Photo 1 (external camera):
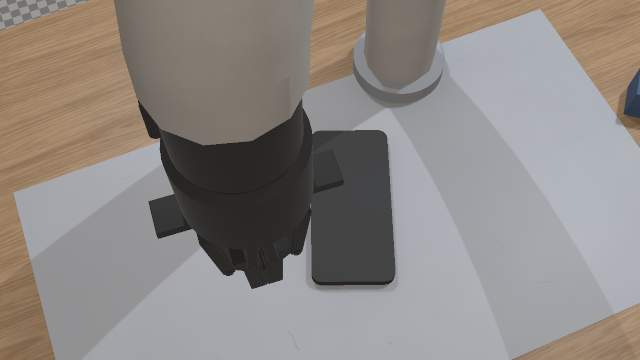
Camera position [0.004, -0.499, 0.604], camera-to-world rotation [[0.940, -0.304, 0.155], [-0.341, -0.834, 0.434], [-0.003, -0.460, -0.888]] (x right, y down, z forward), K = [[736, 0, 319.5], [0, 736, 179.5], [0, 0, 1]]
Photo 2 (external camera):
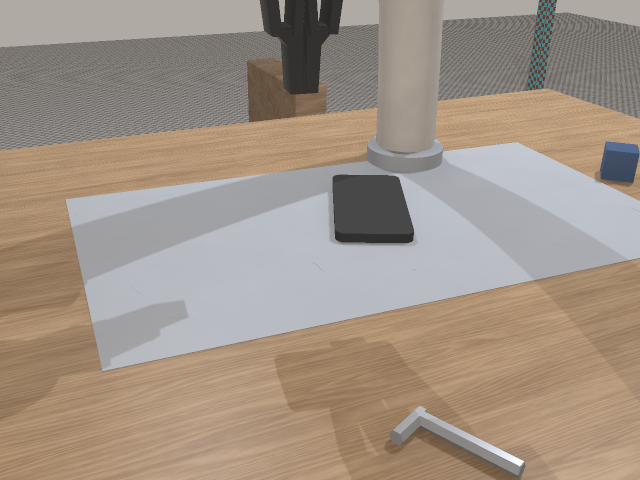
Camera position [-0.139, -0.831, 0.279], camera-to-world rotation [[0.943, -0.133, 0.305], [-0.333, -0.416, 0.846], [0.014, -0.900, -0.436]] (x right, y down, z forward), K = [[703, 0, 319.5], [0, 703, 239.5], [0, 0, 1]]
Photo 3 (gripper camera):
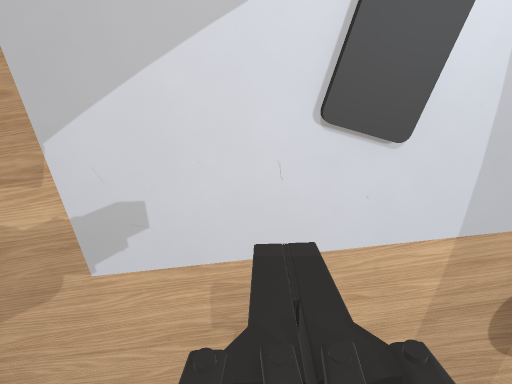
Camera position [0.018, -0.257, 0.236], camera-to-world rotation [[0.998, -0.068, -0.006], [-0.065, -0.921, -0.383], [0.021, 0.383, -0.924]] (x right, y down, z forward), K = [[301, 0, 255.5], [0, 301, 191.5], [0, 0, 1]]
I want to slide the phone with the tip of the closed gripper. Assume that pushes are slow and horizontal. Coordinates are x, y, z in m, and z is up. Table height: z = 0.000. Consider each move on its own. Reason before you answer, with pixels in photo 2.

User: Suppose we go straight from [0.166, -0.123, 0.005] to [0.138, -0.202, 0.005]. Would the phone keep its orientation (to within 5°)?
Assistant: Center of mass: [369, 205]
Path: [361, 164] to [366, 191]
Looking along the push, its line passes 0.001 m right of the center of mass.
That leaves almost no lever to turn it.
Answer: Yes.

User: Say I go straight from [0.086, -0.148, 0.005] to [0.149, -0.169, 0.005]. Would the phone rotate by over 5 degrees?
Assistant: Center of mass: [369, 205]
Path: [303, 178] to [363, 179]
Looking along the push, its line passes 0.073 m left of the center of mass.
Pushing on the left turns it clockwise.
Answer: Yes

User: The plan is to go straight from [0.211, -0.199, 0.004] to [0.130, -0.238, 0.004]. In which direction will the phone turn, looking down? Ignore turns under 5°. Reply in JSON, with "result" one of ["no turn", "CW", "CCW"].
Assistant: Center of mass: [369, 205]
Path: [426, 182] to [372, 205]
Looking along the push, its line passes 0.001 m left of the center of mass.
The fingertip meets that side 45° from head-on, so it slides along it, and the force ends up right of the center of mass.
That turns it counterclockwise.
Answer: {"result": "CCW"}
